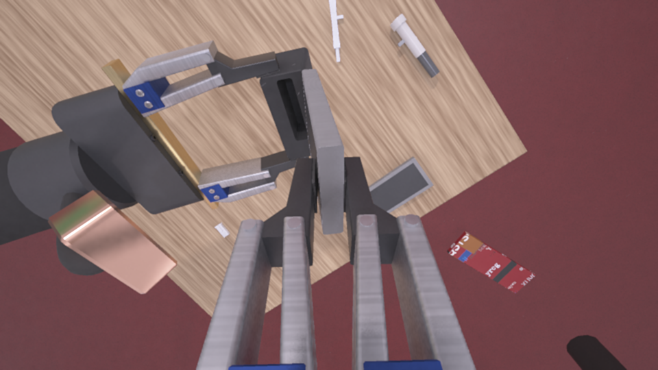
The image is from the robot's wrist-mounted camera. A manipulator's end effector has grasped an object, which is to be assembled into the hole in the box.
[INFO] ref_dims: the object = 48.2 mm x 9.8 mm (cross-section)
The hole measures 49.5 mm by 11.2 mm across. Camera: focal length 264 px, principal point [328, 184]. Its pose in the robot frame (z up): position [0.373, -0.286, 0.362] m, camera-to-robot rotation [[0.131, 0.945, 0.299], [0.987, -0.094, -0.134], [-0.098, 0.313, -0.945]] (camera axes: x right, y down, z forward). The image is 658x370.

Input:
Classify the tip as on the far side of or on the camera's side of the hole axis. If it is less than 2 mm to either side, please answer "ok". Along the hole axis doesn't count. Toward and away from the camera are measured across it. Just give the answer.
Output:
Camera's side
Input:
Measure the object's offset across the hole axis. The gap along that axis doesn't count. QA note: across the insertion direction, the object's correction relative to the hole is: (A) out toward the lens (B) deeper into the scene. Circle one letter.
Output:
B
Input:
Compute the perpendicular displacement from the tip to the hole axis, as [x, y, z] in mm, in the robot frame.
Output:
[4.8, -14.5, -1.4]
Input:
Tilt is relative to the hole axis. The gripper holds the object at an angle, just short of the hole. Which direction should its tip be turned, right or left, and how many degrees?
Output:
Right, 6 degrees
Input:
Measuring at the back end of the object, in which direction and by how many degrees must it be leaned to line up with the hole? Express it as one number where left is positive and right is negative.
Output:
+6°
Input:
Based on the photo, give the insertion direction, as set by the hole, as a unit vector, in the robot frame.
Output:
[-0.43, -0.05, -0.90]
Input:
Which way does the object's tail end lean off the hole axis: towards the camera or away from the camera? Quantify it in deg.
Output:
6 degrees towards
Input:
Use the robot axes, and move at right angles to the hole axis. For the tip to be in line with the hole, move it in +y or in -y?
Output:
-y
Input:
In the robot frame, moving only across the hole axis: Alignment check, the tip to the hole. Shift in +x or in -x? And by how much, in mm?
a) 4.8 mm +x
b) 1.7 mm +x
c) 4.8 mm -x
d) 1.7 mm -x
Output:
a
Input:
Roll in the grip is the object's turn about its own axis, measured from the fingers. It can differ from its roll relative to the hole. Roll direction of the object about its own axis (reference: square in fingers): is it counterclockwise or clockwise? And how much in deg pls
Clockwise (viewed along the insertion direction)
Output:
0 degrees
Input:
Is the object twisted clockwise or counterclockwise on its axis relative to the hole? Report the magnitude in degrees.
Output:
10 degrees clockwise
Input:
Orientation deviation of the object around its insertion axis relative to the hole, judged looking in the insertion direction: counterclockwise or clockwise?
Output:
clockwise
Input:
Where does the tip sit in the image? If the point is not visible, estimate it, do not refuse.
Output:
[311, 104]
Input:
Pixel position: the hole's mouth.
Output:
[293, 112]
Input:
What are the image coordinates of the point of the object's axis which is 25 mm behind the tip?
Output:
[315, 120]
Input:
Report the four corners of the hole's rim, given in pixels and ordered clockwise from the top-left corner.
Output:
[275, 80], [291, 77], [309, 138], [295, 141]
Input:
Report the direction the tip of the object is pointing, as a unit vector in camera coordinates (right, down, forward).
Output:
[-0.14, -0.62, 0.77]
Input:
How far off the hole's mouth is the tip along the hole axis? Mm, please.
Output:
3.4 mm
